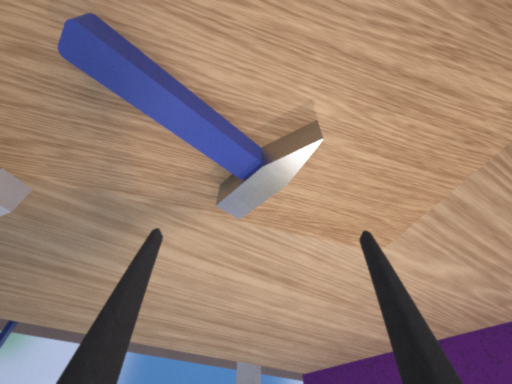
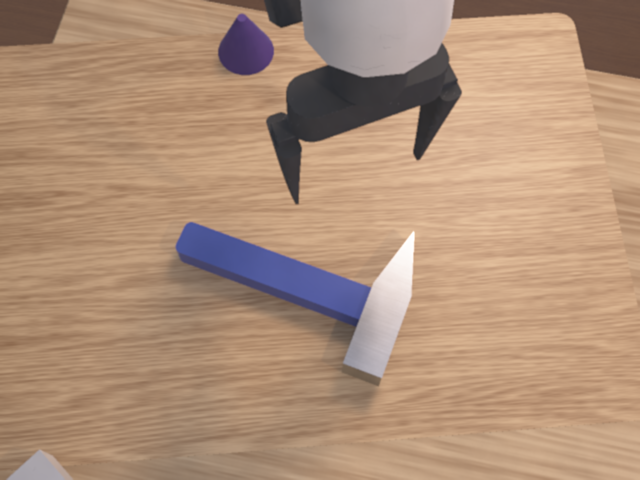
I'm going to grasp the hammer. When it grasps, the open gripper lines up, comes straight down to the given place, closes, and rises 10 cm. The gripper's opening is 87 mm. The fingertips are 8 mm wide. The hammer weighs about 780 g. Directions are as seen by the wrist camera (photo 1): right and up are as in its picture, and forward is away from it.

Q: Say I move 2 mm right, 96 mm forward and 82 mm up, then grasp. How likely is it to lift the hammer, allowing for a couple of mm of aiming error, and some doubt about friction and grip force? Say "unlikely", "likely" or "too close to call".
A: unlikely
